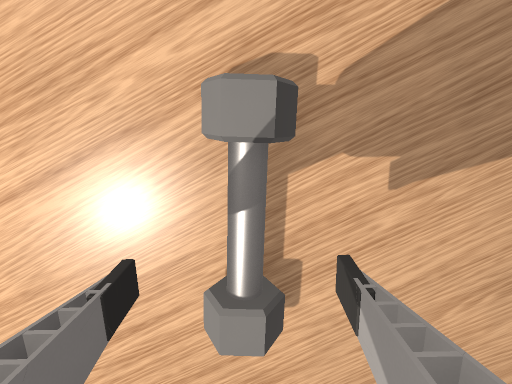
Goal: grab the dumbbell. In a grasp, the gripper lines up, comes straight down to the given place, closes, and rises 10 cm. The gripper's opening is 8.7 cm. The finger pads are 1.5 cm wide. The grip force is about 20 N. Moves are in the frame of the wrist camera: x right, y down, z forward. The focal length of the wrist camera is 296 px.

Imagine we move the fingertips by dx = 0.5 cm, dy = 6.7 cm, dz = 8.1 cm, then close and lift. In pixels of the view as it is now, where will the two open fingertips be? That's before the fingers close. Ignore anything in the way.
(189, 338) and (311, 336)

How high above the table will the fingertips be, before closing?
2.2 cm

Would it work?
No

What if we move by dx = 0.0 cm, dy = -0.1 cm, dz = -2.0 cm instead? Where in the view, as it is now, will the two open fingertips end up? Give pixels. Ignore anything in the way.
(115, 291) and (350, 286)

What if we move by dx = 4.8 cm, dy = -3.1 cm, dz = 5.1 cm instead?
(248, 202) and (391, 199)

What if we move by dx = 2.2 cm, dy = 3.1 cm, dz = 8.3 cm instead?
(213, 287) and (334, 285)
